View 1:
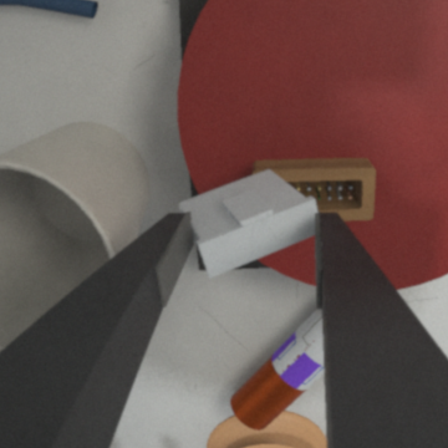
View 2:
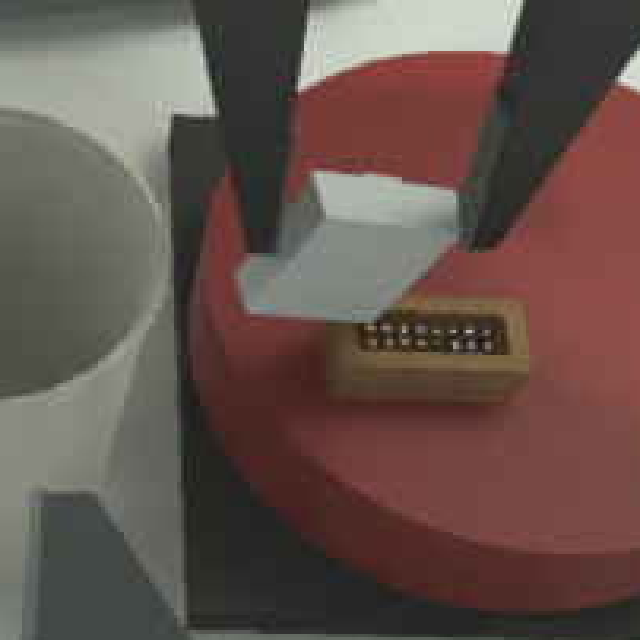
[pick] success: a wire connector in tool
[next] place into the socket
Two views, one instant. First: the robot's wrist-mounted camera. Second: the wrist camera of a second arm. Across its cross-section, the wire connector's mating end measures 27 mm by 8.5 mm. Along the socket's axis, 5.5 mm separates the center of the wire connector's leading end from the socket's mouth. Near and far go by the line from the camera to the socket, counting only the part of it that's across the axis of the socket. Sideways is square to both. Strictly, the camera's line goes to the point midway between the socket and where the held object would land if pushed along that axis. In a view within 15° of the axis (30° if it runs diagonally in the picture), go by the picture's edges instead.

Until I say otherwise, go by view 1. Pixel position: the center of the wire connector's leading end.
(228, 199)
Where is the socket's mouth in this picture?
(314, 195)
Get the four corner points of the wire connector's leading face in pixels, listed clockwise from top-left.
(177, 203), (270, 168), (276, 195), (186, 230)
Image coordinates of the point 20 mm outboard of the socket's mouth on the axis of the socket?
(322, 224)
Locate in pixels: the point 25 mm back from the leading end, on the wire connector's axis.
(260, 235)
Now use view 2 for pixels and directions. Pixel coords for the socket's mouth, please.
(432, 331)
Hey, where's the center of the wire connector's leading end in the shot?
(304, 298)
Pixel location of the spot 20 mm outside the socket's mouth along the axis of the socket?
(465, 258)
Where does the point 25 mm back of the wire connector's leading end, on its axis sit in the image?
(386, 209)
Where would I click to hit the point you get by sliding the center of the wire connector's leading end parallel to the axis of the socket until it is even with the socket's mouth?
(298, 318)
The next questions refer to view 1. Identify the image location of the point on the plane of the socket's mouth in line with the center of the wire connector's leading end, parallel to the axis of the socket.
(229, 192)
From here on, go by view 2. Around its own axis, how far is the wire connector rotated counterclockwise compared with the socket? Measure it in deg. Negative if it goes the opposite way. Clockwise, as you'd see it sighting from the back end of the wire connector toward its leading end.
12
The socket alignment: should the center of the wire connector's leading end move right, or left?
Right
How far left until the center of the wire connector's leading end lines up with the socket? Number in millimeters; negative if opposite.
-23.0
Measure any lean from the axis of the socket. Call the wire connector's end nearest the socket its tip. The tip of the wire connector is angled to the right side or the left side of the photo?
It is angled to the left side.
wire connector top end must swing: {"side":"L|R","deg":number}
{"side":"L","deg":19}
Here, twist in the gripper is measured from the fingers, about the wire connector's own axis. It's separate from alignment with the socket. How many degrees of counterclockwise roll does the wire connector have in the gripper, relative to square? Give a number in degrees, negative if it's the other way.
12
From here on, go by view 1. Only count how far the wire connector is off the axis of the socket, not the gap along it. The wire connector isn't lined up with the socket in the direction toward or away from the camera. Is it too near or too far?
Too near
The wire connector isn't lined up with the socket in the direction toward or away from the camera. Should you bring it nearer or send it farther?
Farther
